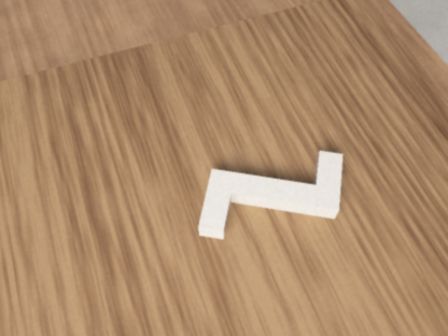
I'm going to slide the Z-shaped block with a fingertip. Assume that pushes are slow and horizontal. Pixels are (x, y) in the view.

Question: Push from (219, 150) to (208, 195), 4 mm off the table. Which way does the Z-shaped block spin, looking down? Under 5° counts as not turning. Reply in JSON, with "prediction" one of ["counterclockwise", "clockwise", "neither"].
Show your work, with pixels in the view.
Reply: In the view, it goes mostly down.
The center of mass is at (272, 193).
The push's line passes left of the center of mass.
Pushing down, left of the center of mass, turns it counterclockwise.
Answer: {"prediction": "counterclockwise"}
